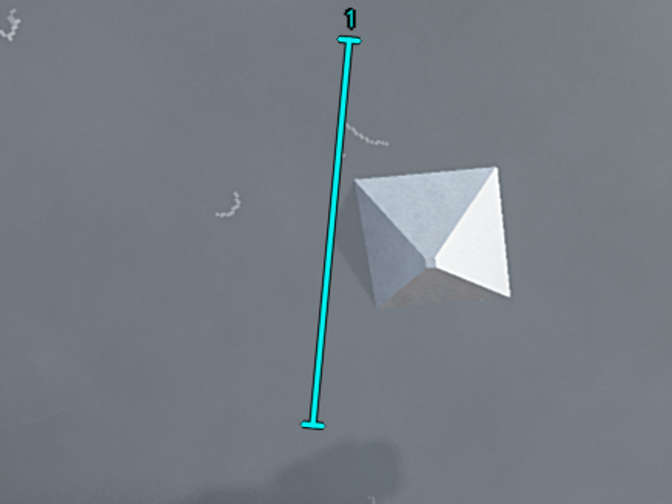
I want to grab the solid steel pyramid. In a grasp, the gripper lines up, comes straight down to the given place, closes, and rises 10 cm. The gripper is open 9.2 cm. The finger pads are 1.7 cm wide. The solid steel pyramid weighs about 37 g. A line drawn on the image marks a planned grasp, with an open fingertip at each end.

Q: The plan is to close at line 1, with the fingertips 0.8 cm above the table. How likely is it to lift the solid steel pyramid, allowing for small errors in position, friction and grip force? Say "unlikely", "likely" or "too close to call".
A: unlikely
